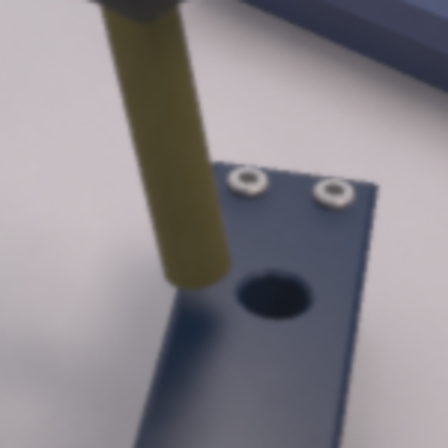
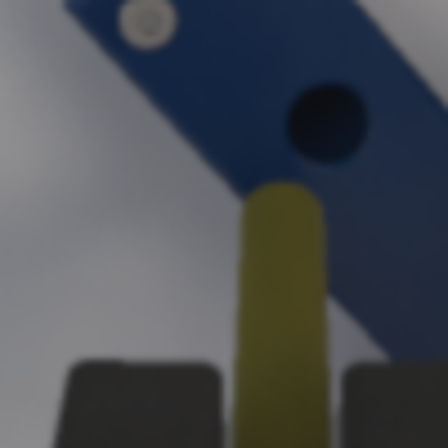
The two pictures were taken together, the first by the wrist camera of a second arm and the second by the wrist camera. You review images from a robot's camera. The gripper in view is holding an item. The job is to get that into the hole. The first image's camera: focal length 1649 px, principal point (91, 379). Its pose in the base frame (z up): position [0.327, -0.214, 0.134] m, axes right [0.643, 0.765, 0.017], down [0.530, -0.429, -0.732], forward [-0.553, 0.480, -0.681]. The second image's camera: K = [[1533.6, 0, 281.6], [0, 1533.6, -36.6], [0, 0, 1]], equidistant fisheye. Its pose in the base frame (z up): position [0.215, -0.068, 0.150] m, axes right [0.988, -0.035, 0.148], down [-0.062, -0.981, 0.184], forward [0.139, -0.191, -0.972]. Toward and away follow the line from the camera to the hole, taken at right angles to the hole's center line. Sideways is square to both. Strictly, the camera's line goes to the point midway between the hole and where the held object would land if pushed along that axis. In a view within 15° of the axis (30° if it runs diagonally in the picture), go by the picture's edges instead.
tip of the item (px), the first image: (197, 267)
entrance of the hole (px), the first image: (274, 294)
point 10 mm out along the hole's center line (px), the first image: (283, 220)
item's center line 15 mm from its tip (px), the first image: (172, 152)
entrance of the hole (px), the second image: (328, 126)
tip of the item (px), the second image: (282, 218)
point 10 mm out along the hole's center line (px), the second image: (350, 160)
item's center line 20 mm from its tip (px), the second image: (282, 348)
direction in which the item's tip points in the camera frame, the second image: [0.00, -0.35, 0.93]
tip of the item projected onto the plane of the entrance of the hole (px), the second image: (275, 203)
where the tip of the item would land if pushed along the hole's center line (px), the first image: (195, 296)
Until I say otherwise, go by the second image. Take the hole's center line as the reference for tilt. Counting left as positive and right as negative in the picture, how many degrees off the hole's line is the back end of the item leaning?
12°
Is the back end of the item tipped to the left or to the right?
left
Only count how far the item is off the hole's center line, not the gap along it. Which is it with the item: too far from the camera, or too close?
Too far from the camera, 4 mm.
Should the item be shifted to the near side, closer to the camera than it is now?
Yes
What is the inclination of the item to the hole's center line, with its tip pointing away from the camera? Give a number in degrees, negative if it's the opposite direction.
-5
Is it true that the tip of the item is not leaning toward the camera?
No
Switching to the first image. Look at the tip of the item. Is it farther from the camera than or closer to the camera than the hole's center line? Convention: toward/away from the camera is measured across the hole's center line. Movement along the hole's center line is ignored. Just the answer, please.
closer
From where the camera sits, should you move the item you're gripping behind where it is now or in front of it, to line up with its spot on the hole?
Behind
